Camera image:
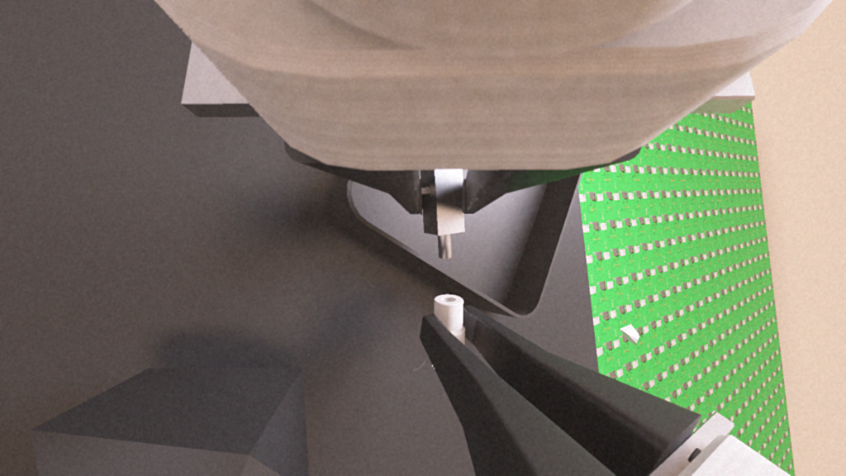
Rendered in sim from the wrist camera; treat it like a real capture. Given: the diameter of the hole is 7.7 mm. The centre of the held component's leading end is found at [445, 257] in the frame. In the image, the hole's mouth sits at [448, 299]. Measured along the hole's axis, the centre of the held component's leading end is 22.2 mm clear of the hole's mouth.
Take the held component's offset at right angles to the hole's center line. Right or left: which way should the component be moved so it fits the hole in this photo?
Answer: right
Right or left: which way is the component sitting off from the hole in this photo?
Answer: left
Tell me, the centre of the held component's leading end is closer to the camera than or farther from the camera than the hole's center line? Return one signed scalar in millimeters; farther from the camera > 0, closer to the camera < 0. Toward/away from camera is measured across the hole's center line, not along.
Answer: +7
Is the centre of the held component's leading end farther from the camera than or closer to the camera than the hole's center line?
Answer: farther
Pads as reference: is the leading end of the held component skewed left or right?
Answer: right
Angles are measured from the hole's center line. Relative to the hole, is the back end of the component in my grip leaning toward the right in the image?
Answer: No
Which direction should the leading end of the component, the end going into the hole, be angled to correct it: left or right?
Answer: left
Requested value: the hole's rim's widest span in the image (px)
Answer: 14
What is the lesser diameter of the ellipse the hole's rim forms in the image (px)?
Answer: 5
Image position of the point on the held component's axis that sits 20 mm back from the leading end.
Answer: [443, 221]
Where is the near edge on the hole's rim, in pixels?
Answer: [448, 301]
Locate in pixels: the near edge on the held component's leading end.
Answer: [445, 258]
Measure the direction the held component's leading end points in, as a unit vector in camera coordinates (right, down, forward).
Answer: [0.06, 0.99, 0.16]
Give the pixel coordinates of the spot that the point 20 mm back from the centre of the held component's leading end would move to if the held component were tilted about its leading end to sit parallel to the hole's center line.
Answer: [445, 221]
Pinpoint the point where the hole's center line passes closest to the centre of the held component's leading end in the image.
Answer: [449, 259]
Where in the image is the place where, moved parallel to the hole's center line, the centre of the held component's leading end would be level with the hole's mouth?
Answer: [444, 295]
